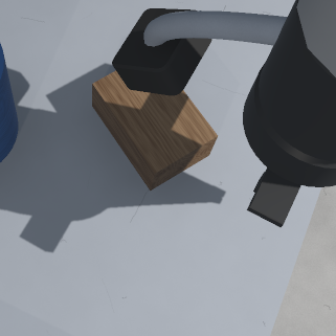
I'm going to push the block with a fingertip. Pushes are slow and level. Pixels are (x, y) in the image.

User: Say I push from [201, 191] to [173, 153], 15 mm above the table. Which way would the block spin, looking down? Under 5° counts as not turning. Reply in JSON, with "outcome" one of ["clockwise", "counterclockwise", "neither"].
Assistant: {"outcome": "neither"}
